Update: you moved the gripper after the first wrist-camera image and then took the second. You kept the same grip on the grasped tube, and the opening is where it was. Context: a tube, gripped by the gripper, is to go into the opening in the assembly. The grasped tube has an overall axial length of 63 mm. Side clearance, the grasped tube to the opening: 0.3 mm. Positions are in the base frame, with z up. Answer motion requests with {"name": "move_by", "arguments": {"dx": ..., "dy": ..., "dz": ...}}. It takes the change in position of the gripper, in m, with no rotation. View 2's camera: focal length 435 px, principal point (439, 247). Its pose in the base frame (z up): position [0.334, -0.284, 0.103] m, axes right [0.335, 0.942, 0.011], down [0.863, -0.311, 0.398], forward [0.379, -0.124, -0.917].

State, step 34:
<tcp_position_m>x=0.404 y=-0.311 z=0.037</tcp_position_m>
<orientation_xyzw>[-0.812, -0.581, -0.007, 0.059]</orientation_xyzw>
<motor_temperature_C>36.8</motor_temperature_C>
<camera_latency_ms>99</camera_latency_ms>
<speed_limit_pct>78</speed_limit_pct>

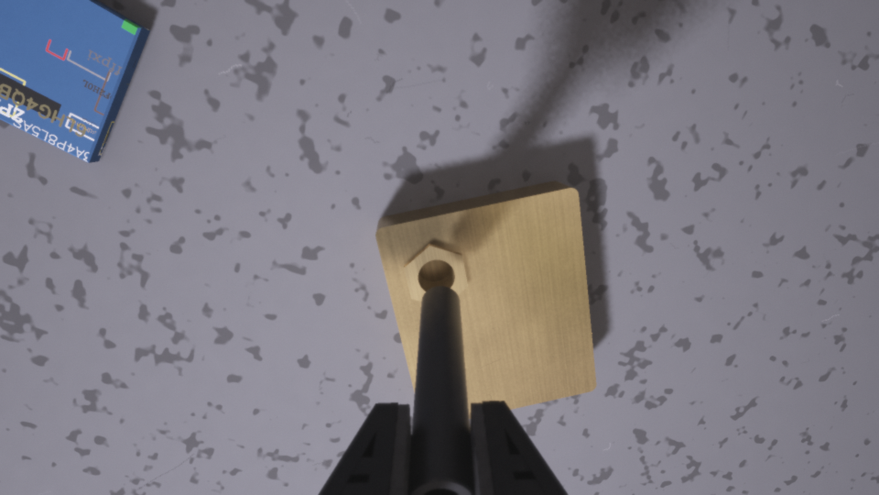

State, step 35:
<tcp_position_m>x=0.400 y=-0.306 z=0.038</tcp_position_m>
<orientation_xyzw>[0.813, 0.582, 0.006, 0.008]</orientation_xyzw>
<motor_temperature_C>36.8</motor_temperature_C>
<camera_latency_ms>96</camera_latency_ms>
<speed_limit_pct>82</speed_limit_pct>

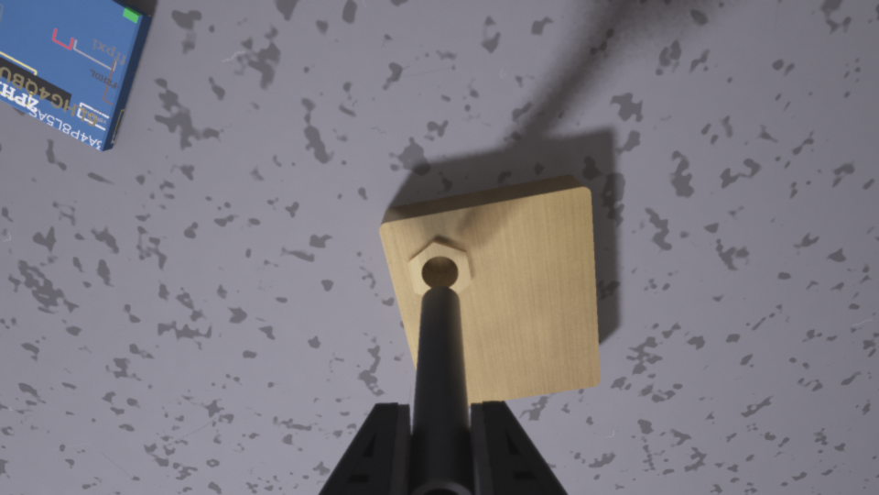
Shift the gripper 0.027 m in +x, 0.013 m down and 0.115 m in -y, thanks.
{"name": "move_by", "arguments": {"dx": 0.027, "dy": -0.115, "dz": -0.013}}
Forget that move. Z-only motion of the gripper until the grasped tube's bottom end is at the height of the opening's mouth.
{"name": "move_by", "arguments": {"dx": 0.000, "dy": 0.000, "dz": -0.015}}
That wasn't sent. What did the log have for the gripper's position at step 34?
x=0.404 y=-0.311 z=0.037
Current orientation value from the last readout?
[0.813, 0.582, 0.006, 0.008]
